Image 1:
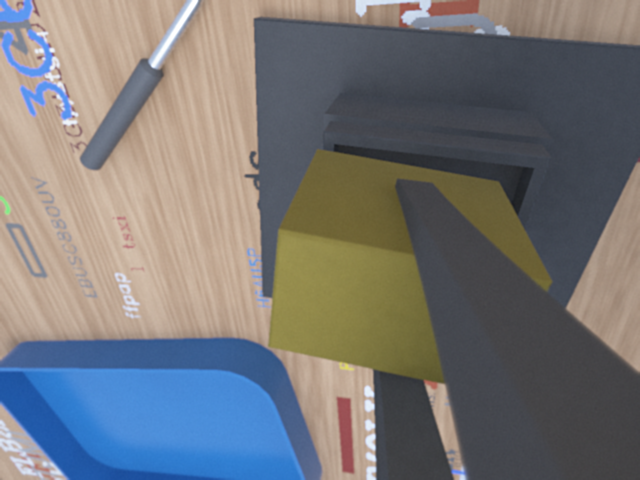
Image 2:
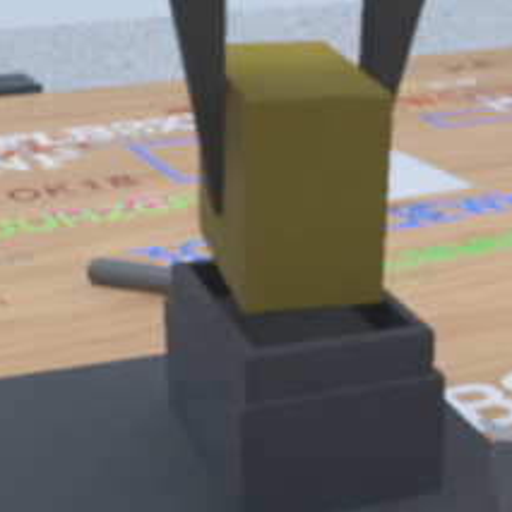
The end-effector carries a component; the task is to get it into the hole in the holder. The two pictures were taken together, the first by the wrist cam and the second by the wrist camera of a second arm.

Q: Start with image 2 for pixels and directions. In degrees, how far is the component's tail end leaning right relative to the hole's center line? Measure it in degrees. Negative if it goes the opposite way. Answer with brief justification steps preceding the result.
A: Leading end at [285, 266]
30 mm back along its center line: [287, 142]
If it were straight, that would be at [283, 140]
The difference has a component of 4.4 px right
At about 4.5 px/mm, that's 4.4 / 4.5 = 1.0 mm
Its tail end leans asin(1.0 / 30) = 2° that way, so its leading end points left
=> +2

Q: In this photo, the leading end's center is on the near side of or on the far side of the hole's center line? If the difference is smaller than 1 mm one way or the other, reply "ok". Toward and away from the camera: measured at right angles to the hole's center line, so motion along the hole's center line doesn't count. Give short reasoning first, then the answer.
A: Image 2: leading end at [285, 266], hole at [294, 293]
Image 1: leading end at [394, 213], hole at [419, 212]
Let g be the gap along the axis, d the offset away from image 2's camera, and s the offset to the right in image 2
s ≈ -1.9 mm
In image 2 it looks 6.4 mm out along the axis: 0.93 g + 0.36 d = 6.4
In image 1 it looks -7.2 mm across the axis (right is positive): -0.89 d + 0.46 s = -7.2
Solving: g = 4.1 mm, d = 7.1 mm
=> Far side

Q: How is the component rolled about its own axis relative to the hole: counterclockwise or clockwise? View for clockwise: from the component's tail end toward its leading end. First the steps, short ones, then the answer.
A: Across its leading end, its midline runs from [222, 271] to [346, 261]
Matched to the hole, that would run from [223, 272] to [345, 259]
So it's rolled about 4° clockwise
=> Clockwise

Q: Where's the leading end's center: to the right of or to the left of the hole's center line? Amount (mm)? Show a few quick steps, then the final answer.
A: Leading end at [285, 266], hole at [294, 293]
Gap along the axis ≈ 4.0 mm
Pushed straight in, it lands at [285, 282]
Its miss has a component of 8.3 px left
Scale that way ≈ 4.34 px/mm
Offset = 8.3 / 4.34 = 1.9 mm
=> Left, 1.9 mm

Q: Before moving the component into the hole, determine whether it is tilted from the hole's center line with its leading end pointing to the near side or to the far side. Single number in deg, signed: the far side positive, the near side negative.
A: +3

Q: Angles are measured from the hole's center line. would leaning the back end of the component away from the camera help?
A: yes

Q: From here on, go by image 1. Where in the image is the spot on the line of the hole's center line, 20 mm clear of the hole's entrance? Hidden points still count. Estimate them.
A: [418, 247]

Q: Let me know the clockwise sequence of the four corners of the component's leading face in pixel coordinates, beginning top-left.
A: [319, 150], [494, 182], [461, 269], [307, 239]

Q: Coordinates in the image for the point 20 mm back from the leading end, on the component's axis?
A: [394, 249]

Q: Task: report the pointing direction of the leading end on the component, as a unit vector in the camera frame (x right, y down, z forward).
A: [0.15, -0.51, 0.85]

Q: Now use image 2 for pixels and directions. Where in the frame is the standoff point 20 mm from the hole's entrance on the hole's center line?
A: [292, 209]

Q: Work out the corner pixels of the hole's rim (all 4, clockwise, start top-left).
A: [187, 264], [325, 247], [415, 325], [254, 349]

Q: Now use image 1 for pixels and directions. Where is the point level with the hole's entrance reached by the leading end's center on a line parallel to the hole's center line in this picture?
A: [394, 207]
